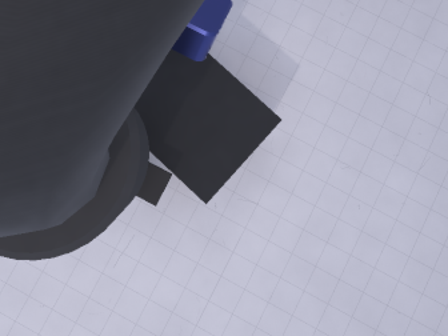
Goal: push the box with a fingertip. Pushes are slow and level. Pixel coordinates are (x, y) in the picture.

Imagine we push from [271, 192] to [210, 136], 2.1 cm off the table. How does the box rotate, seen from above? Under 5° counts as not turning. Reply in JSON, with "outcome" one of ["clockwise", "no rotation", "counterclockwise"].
{"outcome": "no rotation"}
